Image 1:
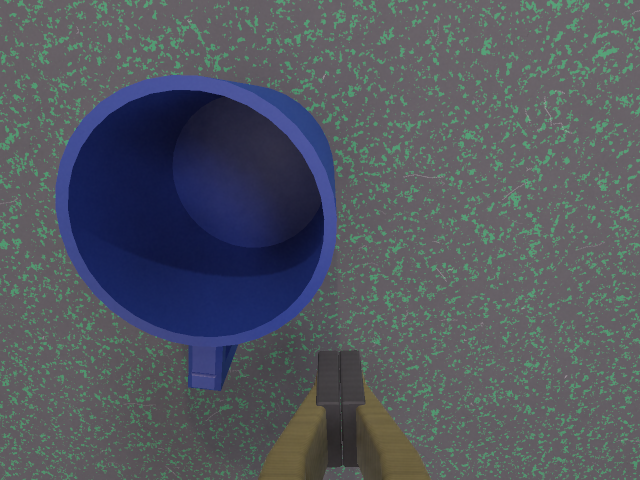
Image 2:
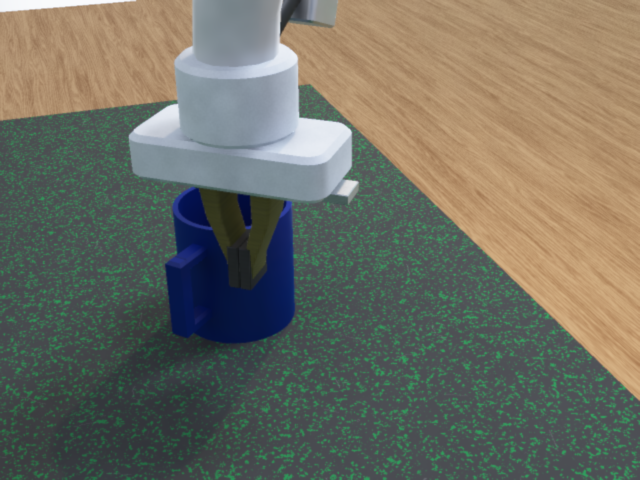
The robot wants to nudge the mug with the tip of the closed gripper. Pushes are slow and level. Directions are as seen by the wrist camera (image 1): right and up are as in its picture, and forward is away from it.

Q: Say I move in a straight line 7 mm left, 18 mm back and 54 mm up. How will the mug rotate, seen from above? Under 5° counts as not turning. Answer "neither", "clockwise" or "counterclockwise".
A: counterclockwise

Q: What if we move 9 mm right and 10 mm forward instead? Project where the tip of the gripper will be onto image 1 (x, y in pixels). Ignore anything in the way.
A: [361, 370]

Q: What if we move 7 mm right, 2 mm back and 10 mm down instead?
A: [359, 409]
